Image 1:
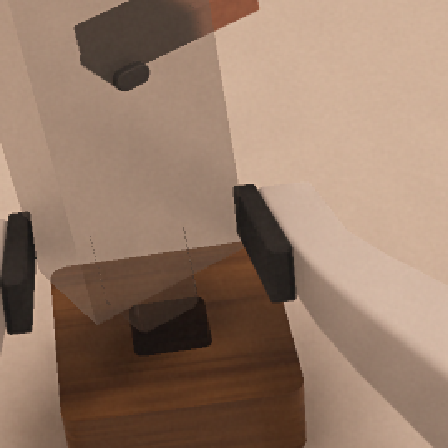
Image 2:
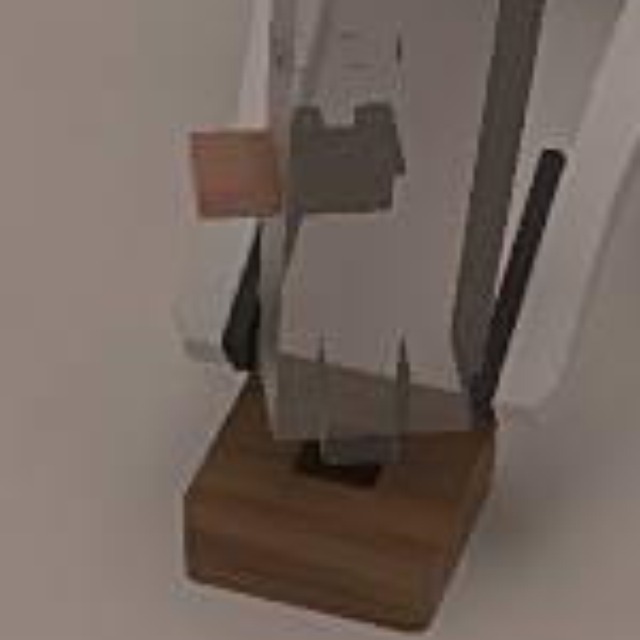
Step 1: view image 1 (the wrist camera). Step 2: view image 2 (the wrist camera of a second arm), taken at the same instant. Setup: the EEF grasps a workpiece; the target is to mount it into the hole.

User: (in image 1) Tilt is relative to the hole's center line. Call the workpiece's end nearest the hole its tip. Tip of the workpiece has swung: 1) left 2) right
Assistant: 2

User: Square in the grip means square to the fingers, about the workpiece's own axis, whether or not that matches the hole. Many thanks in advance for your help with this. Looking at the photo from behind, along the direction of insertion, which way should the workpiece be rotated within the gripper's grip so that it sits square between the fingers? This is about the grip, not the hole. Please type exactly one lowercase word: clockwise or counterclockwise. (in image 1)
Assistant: clockwise

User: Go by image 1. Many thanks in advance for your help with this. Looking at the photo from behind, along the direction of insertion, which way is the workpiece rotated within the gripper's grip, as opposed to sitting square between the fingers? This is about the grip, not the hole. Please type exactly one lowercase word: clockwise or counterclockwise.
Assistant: counterclockwise

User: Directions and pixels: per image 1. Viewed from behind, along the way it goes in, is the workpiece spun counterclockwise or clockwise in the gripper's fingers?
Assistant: counterclockwise

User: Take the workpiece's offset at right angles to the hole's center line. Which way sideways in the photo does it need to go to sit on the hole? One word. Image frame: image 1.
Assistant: right

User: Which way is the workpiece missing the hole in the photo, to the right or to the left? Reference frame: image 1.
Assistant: It's missing it to the left.

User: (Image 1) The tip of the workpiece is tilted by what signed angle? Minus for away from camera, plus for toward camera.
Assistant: +4°

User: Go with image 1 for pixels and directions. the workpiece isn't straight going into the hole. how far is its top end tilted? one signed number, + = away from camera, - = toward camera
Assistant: +4°

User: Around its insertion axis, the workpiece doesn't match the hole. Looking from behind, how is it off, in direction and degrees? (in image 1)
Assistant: Counter-clockwise by 27°

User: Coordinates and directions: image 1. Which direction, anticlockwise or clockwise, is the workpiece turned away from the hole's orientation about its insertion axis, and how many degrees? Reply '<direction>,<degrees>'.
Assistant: anticlockwise,27
